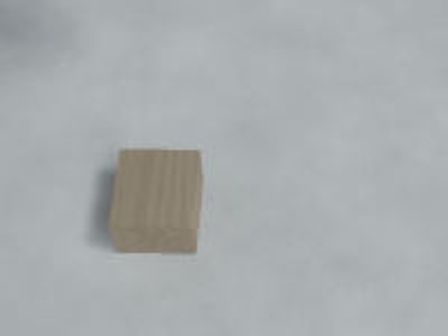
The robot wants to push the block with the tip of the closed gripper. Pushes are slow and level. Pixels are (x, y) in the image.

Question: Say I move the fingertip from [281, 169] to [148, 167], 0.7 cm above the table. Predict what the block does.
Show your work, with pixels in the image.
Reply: In the image, it goes mostly left.
The center of mass is at [157, 201].
The push's line passes above the center of mass.
Pushing left, above the center of mass, turns it counterclockwise.
Answer: It slides, and turns counterclockwise by about 50° (seen from above).
